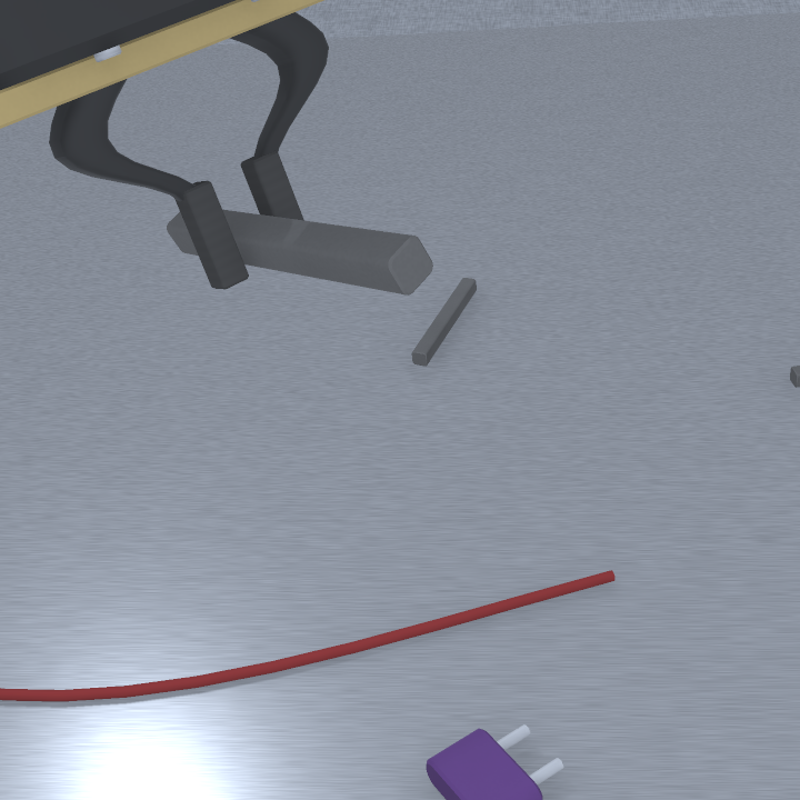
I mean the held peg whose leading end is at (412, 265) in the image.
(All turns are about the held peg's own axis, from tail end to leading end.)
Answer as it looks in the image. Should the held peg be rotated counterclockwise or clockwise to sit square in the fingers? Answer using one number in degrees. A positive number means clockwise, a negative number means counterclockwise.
16.8
